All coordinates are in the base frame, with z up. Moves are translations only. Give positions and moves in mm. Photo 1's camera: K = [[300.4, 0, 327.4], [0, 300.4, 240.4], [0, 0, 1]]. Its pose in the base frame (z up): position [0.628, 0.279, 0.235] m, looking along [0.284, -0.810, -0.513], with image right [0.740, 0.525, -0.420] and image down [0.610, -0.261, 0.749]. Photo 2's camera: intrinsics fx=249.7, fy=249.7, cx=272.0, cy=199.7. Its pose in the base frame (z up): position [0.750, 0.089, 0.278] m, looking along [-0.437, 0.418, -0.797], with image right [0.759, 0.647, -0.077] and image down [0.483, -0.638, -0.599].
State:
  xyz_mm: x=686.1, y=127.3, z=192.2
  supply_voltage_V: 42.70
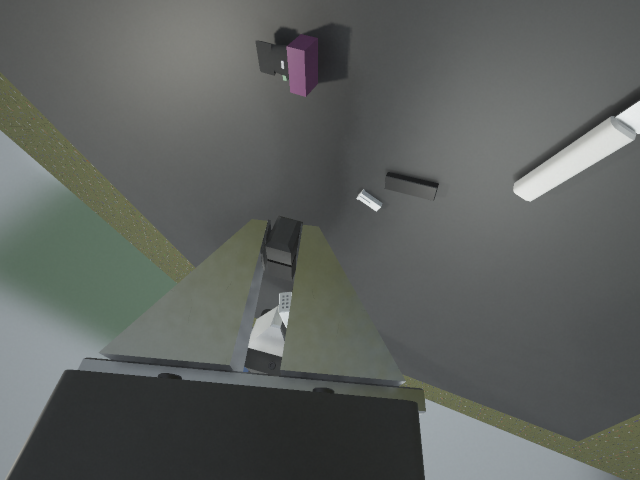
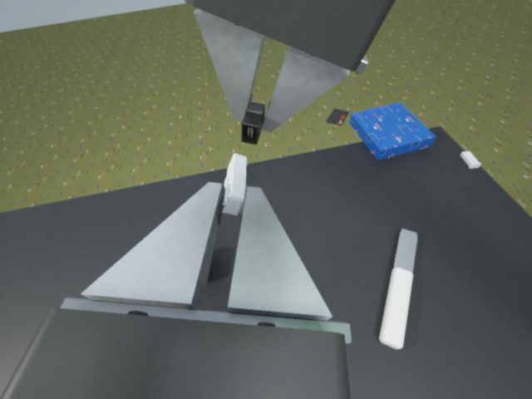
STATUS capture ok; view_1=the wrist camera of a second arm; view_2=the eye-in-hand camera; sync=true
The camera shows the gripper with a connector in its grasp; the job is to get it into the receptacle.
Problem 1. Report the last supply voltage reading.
42.70 V
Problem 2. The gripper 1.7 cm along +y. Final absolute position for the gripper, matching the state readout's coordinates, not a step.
x=686.1, y=144.3, z=192.2
